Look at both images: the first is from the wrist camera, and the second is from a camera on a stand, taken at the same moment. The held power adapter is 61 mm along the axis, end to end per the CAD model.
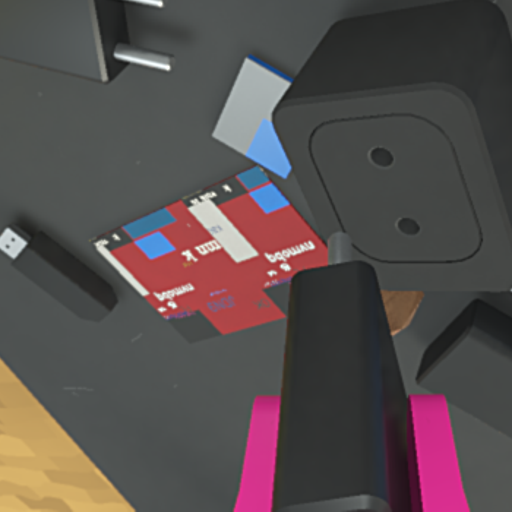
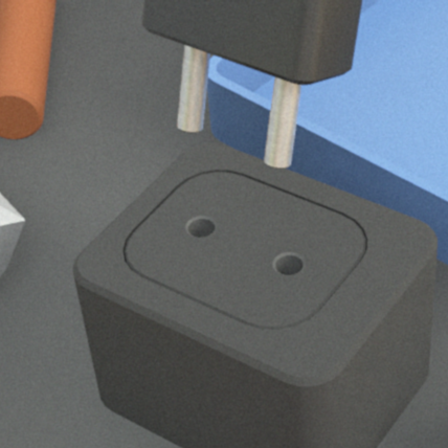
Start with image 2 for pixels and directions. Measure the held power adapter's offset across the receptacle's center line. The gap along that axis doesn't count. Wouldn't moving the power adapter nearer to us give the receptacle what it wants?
No
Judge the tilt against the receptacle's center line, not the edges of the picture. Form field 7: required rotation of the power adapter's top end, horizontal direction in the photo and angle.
Left, 11°
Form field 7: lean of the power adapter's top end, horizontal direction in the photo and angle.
Right, 11°
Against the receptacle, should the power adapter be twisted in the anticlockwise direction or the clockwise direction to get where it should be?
anticlockwise
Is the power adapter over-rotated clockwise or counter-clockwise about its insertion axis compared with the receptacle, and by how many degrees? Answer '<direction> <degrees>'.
clockwise 7
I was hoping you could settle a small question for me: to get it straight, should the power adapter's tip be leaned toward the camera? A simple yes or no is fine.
No
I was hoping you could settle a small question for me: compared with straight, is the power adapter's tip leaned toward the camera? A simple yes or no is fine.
Yes
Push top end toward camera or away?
toward
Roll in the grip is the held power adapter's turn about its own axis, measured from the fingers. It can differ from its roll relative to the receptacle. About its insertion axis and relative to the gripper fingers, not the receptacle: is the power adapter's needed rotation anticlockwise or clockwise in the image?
clockwise
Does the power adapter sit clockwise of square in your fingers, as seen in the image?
No
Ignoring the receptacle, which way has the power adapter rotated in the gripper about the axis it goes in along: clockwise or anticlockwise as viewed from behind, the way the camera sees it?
anticlockwise
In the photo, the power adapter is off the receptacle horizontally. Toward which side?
The left side
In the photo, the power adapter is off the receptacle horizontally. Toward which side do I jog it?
The right side
